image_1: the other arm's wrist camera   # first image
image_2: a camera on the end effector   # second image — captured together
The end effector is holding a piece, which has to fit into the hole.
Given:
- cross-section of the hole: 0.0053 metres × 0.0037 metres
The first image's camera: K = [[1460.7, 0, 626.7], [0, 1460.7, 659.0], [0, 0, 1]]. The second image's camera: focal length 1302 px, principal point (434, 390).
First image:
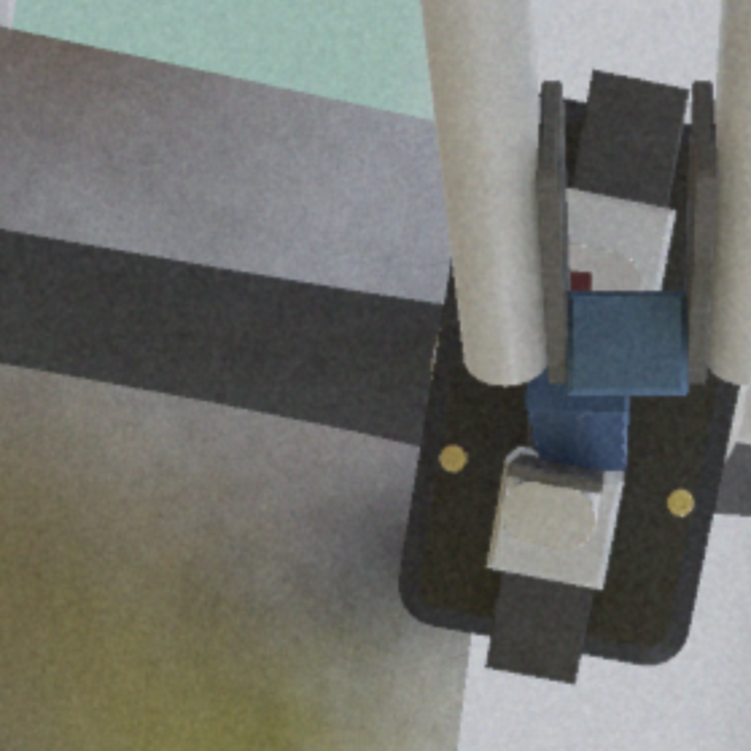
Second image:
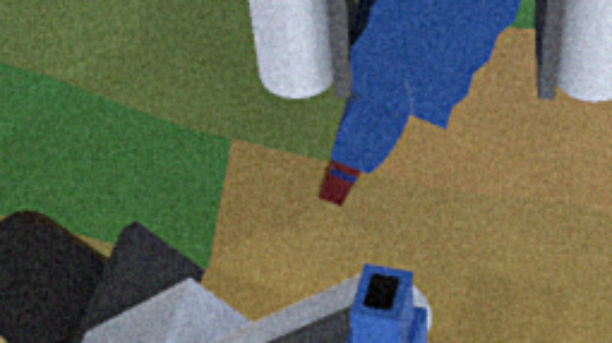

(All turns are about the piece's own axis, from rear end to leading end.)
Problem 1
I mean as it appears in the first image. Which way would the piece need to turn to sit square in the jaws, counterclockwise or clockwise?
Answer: Clockwise
